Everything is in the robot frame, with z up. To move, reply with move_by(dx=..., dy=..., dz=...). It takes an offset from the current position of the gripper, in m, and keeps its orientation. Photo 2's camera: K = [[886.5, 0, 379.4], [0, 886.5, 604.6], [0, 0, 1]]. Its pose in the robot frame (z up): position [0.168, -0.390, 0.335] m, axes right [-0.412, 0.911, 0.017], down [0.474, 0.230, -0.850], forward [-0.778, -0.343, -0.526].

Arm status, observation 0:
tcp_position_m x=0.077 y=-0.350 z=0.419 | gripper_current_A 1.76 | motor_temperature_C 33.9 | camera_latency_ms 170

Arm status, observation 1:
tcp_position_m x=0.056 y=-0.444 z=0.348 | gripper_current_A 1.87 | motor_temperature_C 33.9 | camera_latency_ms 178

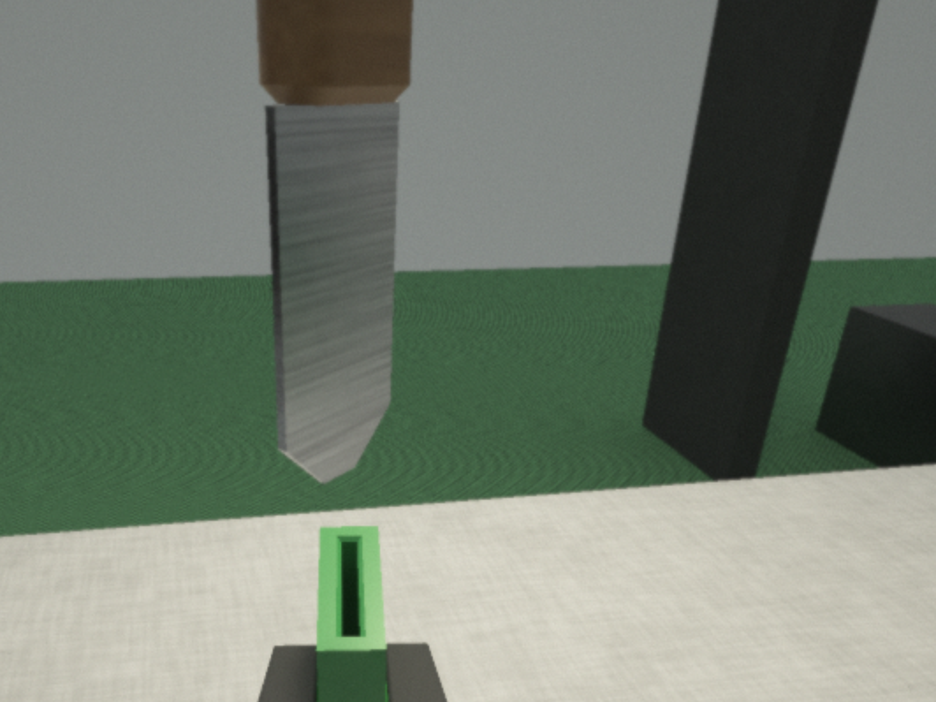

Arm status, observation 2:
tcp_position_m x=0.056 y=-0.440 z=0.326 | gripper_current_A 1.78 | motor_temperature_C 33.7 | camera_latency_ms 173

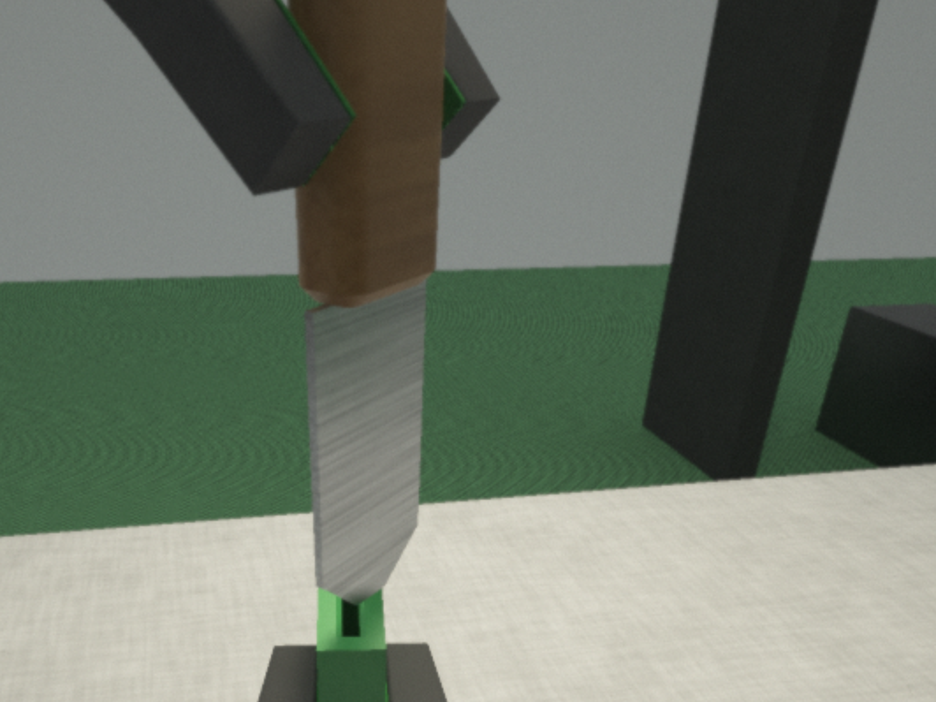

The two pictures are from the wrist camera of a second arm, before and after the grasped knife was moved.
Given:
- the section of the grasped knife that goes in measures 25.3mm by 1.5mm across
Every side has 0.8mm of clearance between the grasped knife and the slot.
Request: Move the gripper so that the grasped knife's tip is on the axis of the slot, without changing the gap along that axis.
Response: move_by(dx=-0.002, dy=-0.005, dz=0.000)

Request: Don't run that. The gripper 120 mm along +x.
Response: move_by(dx=0.120, dy=0.000, dz=0.000)

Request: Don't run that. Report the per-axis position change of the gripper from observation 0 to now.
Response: x=-0.021 y=-0.090 z=-0.093

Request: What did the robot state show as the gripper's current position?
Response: x=0.056 y=-0.440 z=0.326
